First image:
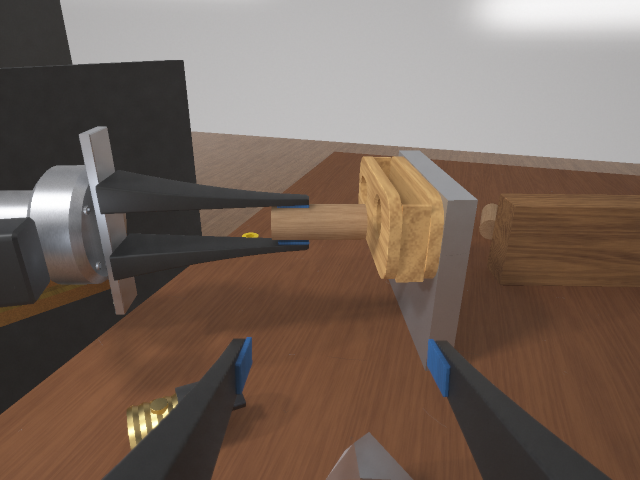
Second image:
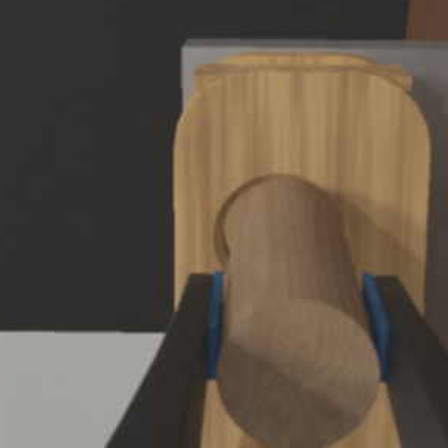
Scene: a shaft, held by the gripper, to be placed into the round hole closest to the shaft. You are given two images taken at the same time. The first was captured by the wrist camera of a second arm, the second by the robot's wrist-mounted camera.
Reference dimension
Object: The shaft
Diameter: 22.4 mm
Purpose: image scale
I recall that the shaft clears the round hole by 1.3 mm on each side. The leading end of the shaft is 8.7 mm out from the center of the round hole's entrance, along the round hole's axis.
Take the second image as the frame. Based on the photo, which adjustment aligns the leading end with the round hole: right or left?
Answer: Left
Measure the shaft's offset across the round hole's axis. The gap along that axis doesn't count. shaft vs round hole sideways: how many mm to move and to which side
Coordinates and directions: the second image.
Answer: 1.8 mm, left
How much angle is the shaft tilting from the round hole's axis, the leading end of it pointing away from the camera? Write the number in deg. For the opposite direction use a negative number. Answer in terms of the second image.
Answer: 0
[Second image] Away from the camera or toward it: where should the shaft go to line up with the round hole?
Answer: Away from it
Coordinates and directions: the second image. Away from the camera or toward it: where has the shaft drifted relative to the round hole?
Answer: Toward it
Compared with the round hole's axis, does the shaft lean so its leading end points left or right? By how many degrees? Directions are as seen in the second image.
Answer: Right, 1°
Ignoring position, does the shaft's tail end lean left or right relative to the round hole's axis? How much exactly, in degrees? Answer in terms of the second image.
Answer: Left, 1°
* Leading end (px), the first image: (364, 221)
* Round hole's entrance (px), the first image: (376, 216)
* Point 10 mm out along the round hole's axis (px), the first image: (361, 217)
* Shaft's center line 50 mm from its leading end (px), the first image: (284, 221)
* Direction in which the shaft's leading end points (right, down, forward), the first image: [1.00, 0.00, 0.06]
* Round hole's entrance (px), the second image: (280, 238)
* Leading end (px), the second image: (287, 230)
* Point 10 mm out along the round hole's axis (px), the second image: (281, 255)
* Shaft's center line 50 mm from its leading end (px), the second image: (295, 350)
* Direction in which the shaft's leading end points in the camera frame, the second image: [0.02, -0.17, 0.99]
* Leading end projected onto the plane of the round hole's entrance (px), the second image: (286, 216)
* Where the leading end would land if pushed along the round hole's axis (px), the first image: (378, 221)
